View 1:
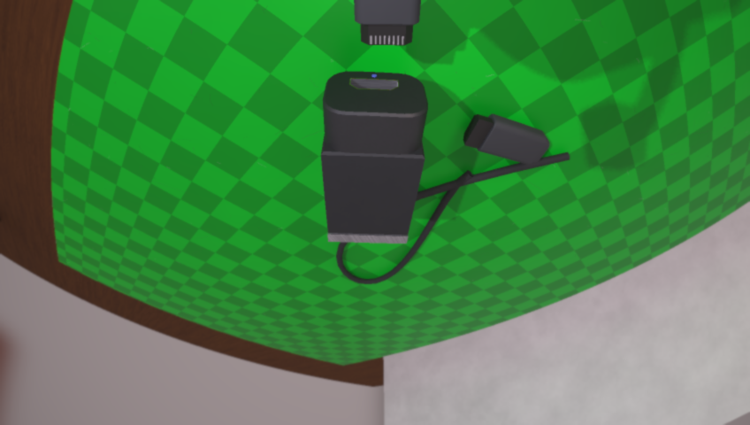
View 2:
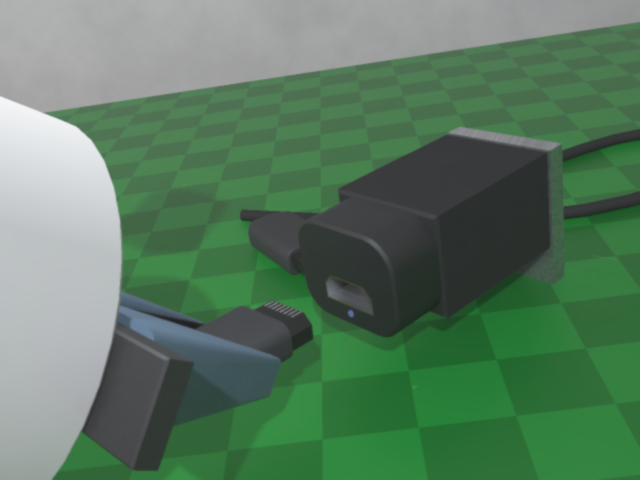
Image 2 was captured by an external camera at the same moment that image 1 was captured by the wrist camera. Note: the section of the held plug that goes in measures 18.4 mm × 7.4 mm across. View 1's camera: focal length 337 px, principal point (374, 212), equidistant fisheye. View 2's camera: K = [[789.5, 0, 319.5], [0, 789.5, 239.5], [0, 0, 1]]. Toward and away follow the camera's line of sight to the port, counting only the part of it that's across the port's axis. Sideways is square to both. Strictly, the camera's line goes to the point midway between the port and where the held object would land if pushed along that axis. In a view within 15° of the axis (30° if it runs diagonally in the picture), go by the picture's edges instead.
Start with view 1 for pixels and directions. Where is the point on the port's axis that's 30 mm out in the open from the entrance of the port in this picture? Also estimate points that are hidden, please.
(378, 13)

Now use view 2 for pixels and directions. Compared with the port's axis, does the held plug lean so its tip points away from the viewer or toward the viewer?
away

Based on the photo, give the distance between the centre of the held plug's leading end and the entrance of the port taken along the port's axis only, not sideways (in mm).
19

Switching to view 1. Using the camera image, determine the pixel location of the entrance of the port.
(374, 84)

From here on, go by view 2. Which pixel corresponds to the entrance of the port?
(348, 293)

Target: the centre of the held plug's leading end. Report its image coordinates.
(289, 317)

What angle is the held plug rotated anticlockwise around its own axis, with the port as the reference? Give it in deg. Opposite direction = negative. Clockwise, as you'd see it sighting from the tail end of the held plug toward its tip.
-0.1

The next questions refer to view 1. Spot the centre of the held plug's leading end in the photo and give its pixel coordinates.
(386, 41)

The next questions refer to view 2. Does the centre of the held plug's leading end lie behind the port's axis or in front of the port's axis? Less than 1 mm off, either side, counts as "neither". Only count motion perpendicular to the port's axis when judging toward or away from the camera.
behind

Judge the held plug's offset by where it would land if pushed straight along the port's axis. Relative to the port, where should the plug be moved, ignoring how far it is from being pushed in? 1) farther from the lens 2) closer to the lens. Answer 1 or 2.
2

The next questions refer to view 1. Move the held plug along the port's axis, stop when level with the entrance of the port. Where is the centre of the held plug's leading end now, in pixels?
(382, 85)

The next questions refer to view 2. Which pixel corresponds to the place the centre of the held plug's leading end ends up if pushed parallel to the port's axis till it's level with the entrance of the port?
(339, 287)

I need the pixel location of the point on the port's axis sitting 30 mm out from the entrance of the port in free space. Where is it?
(269, 341)

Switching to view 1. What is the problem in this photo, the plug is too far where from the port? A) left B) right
B
